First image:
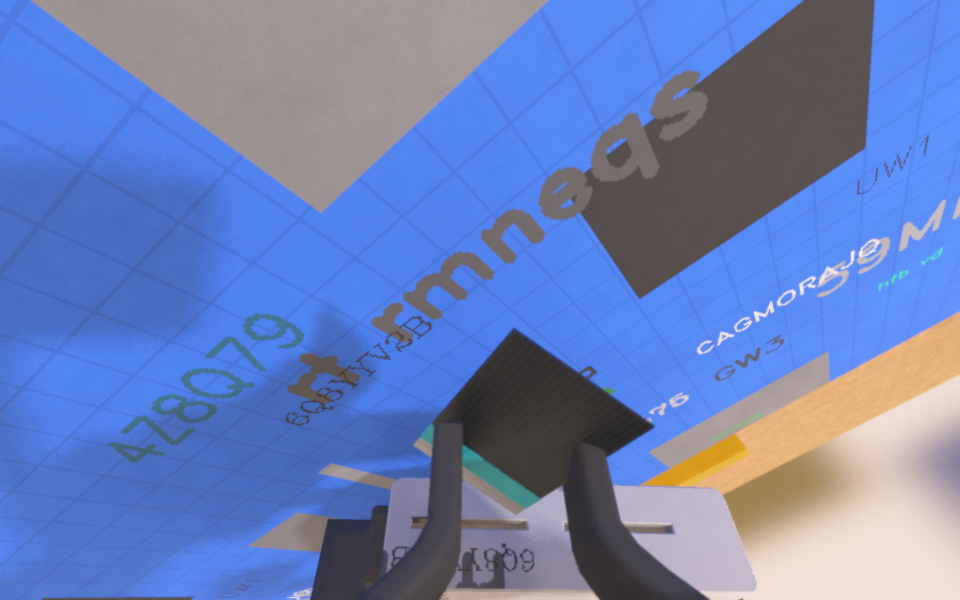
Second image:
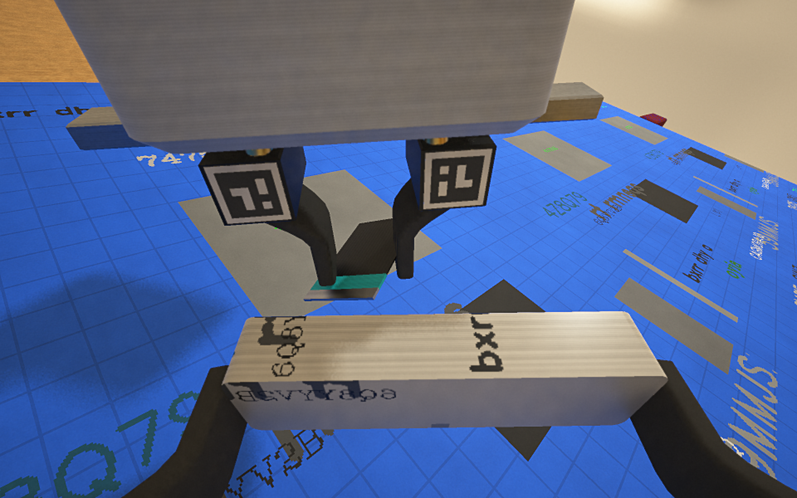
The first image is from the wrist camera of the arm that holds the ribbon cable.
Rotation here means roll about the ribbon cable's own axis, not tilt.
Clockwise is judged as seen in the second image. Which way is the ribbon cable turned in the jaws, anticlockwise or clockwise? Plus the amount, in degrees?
Anticlockwise, 23°

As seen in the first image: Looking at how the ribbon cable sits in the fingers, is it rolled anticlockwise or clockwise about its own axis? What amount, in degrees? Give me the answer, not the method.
Clockwise, 23°

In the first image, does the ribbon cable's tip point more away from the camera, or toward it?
Away

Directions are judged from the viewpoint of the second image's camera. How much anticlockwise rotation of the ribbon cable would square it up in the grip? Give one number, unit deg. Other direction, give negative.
-23
